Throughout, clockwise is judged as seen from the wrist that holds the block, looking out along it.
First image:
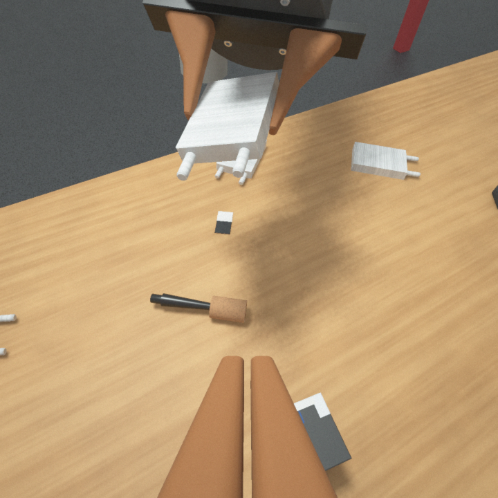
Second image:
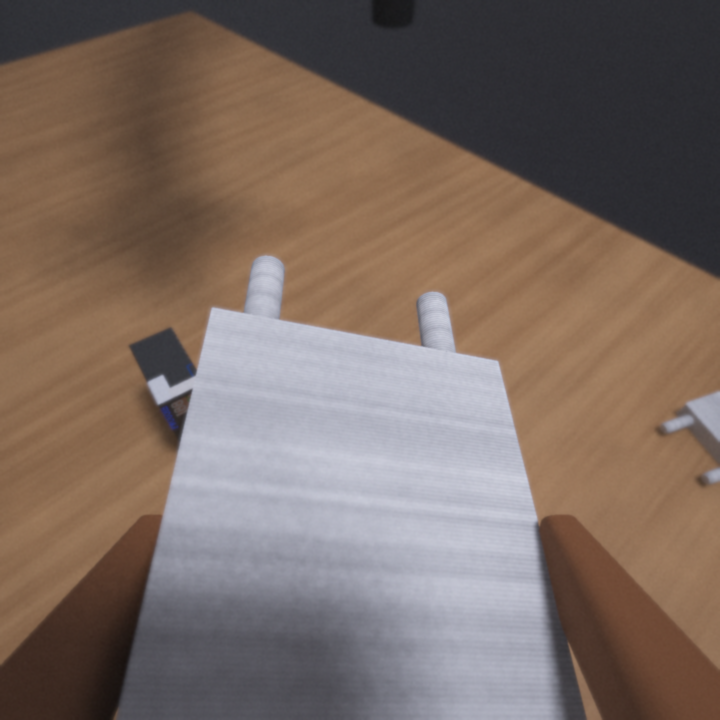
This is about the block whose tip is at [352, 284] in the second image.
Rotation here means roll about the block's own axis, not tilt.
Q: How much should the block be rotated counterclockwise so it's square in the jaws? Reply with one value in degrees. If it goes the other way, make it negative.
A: 17

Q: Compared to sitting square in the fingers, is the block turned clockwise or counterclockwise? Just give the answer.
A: clockwise
